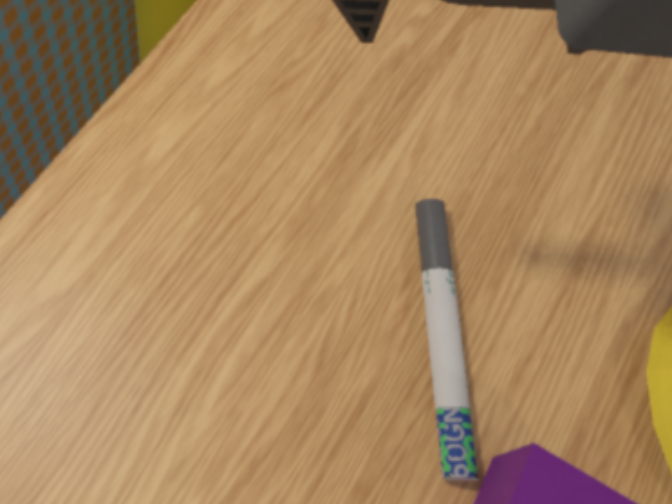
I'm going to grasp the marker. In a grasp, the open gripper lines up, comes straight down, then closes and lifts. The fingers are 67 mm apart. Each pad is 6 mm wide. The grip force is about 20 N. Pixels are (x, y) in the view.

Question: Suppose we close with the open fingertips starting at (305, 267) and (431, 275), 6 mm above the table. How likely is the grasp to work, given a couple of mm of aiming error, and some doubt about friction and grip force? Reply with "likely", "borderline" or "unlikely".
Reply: unlikely
